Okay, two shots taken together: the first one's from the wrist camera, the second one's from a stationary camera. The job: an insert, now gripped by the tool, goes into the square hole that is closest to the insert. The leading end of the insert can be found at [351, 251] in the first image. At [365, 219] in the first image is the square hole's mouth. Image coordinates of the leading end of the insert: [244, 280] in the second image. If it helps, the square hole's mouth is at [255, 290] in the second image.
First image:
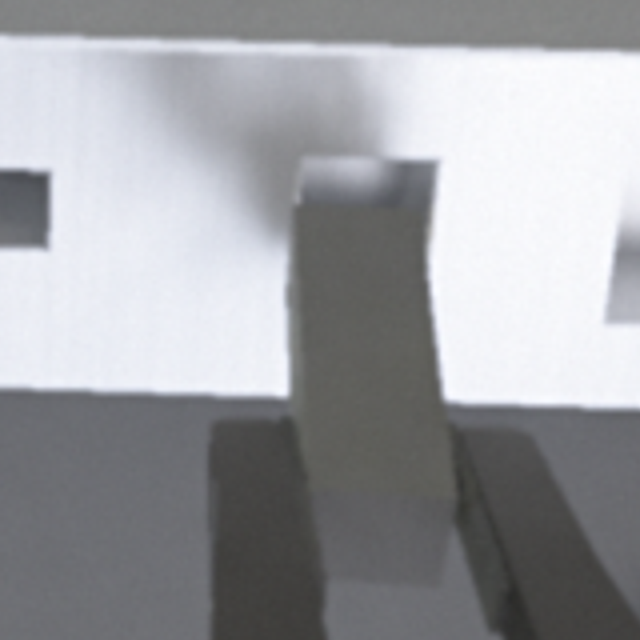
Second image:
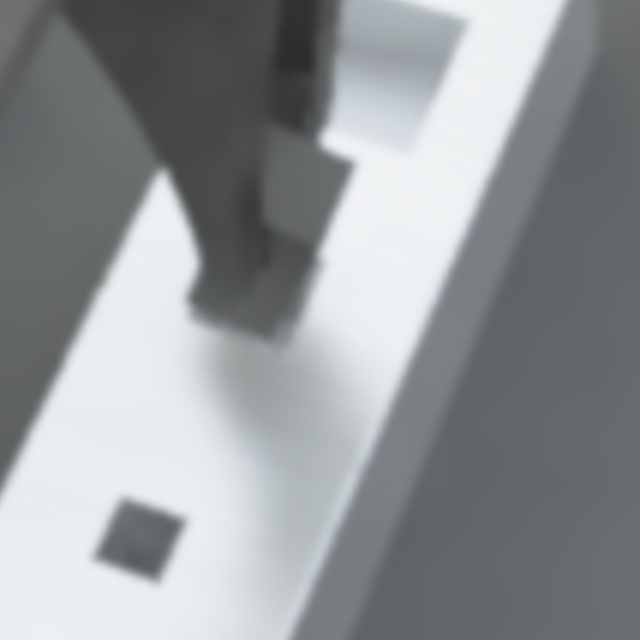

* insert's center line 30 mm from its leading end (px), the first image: [372, 511]
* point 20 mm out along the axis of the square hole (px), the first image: [401, 329]
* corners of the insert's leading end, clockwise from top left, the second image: [218, 218], [306, 258], [270, 342], [181, 302]
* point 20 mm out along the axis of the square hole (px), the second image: [246, 208]
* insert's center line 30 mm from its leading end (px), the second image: [289, 193]
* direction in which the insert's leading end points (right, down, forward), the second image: [-0.21, 0.49, 0.84]
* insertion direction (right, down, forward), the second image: [0.02, 0.64, 0.77]
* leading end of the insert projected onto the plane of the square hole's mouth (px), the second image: [247, 305]
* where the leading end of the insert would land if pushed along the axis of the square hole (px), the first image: [341, 218]
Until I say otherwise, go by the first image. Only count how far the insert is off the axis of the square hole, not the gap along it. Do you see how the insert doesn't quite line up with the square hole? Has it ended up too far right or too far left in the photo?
It's ended up too far left.
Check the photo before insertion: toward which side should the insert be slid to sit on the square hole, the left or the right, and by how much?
The right, 2.2 mm
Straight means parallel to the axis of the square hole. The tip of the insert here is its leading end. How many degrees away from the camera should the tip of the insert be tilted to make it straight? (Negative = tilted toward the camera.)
14°
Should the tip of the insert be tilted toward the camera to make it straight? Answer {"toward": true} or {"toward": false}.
{"toward": false}
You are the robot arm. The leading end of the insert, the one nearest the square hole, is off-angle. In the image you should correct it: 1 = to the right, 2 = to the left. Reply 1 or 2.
2
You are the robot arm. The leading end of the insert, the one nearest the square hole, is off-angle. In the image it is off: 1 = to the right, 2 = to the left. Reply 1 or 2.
1
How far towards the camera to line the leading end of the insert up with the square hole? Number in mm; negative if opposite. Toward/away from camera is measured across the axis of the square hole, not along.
-0.9
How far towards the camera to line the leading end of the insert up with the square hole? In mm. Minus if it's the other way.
-0.9
